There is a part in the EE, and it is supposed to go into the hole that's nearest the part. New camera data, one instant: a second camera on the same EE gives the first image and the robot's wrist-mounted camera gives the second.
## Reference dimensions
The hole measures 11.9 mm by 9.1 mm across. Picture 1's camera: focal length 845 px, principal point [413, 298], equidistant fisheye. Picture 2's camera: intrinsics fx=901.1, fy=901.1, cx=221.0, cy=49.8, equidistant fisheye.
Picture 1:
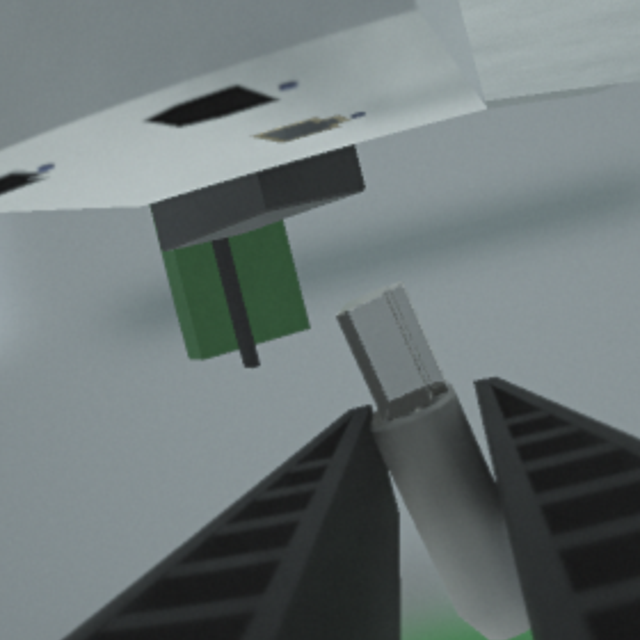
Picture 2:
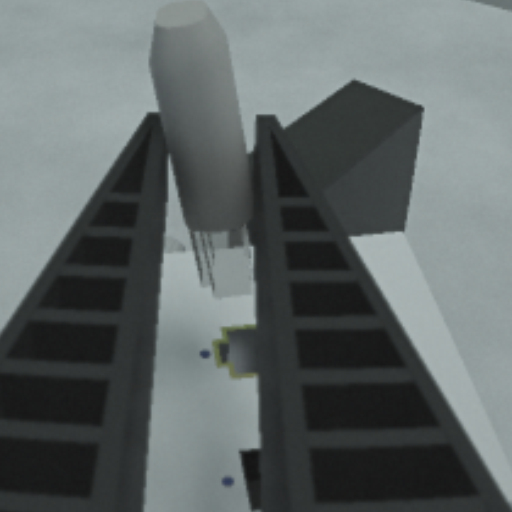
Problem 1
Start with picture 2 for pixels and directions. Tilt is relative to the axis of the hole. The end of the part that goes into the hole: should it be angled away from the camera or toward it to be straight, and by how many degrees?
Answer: Away from the camera, 2°
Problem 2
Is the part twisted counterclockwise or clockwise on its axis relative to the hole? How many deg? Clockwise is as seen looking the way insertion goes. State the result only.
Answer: Clockwise, 8°
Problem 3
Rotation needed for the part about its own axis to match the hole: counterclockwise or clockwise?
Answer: Counterclockwise
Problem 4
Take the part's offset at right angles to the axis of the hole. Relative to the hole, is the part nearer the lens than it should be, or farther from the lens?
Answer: Nearer
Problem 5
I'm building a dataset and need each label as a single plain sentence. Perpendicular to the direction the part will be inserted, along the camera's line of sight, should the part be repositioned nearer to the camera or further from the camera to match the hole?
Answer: It should be repositioned further from the camera.
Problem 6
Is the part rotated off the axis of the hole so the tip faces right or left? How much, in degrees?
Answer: Right, 10°
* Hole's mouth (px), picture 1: [298, 130]
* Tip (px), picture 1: [363, 298]
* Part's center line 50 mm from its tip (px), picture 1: [509, 618]
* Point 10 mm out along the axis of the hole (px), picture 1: [315, 202]
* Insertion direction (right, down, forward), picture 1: [-0.24, -0.97, -0.08]
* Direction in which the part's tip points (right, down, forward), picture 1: [-0.40, -0.91, -0.10]
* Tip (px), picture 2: [233, 275]
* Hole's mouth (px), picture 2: [248, 350]
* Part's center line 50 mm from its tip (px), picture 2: [181, 16]
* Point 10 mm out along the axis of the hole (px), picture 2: [250, 314]
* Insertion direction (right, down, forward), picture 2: [-0.01, 0.88, 0.48]
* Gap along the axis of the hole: 23.7 mm
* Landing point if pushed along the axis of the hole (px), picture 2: [230, 364]
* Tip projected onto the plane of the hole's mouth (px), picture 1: [318, 120]
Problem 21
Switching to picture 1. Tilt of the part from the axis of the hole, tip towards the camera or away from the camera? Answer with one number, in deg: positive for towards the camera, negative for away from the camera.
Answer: +1
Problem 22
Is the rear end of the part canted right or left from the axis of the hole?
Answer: Right
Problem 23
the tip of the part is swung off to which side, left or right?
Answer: left
